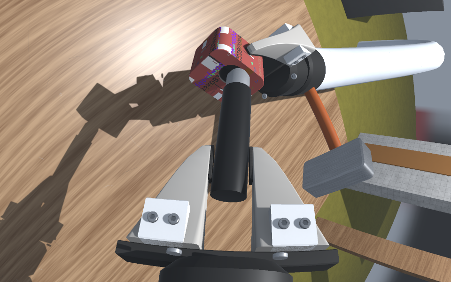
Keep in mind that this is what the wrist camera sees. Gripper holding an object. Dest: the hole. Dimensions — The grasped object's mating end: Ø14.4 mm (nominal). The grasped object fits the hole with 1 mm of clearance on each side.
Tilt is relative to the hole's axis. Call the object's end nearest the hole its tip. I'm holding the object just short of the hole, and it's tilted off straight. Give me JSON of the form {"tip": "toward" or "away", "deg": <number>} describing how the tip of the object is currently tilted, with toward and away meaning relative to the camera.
{"tip": "toward", "deg": 4}

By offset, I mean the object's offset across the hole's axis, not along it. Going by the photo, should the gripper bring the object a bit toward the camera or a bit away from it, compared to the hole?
A bit away from the camera, 2.1 mm.

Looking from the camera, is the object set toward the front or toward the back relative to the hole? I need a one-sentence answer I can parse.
It is set toward the front.

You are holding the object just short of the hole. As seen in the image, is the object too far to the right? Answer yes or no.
Yes

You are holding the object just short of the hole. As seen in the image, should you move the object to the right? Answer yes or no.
No
